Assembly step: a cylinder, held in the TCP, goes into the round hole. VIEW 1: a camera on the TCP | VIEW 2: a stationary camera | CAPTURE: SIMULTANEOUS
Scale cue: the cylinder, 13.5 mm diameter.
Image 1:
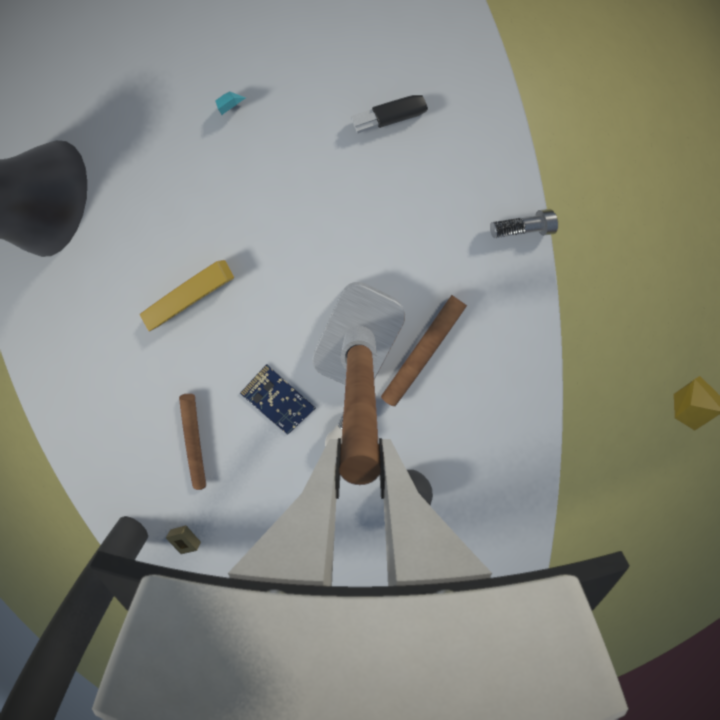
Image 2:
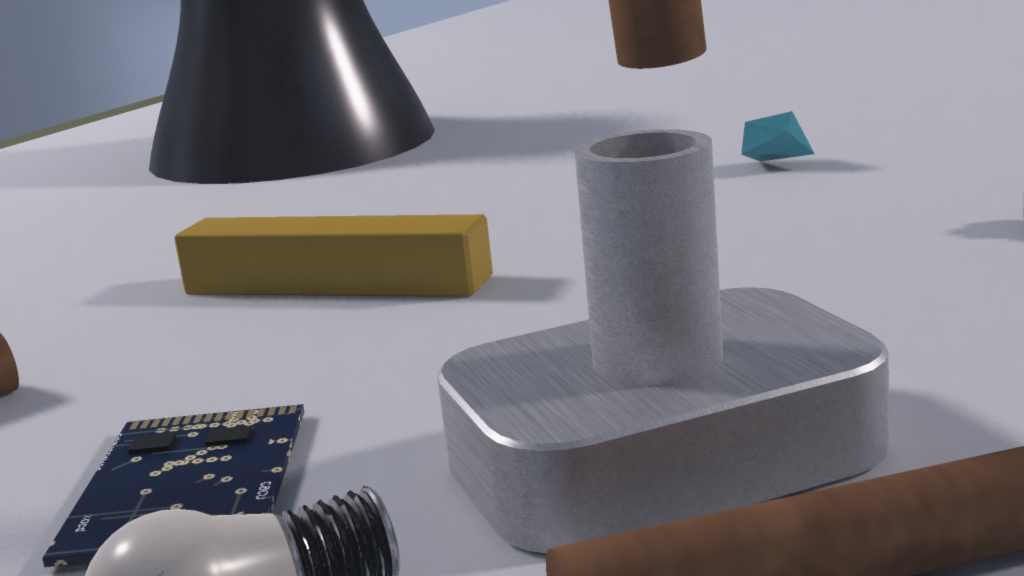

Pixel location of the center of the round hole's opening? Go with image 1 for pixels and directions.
(358, 357)

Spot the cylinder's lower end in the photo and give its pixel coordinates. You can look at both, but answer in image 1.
(359, 356)

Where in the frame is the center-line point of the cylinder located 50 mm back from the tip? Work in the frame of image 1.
(359, 407)

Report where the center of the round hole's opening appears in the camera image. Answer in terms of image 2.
(642, 144)

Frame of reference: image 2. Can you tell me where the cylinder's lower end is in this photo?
(661, 55)

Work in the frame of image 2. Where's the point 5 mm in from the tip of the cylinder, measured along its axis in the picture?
(657, 22)

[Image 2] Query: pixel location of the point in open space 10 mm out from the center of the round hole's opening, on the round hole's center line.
(638, 79)

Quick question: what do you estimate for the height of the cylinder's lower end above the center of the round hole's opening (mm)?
12.8 mm

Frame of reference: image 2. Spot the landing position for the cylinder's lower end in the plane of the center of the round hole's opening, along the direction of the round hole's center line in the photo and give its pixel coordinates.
(666, 137)

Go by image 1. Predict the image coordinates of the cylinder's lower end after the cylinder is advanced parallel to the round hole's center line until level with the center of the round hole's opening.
(360, 349)

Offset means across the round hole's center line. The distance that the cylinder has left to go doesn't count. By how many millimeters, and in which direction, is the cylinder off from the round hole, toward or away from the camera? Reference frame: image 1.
5.1 mm toward the camera

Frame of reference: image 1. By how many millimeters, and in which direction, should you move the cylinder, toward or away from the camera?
5.1 mm away from the camera

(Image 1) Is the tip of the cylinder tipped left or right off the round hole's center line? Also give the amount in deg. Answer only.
Left, 0.6°

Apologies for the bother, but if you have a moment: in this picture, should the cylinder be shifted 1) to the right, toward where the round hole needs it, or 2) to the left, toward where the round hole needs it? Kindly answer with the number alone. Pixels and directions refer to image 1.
2

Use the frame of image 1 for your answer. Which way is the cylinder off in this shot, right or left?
It's off to the right.

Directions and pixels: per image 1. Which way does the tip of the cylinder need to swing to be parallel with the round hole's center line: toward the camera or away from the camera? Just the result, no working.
Away
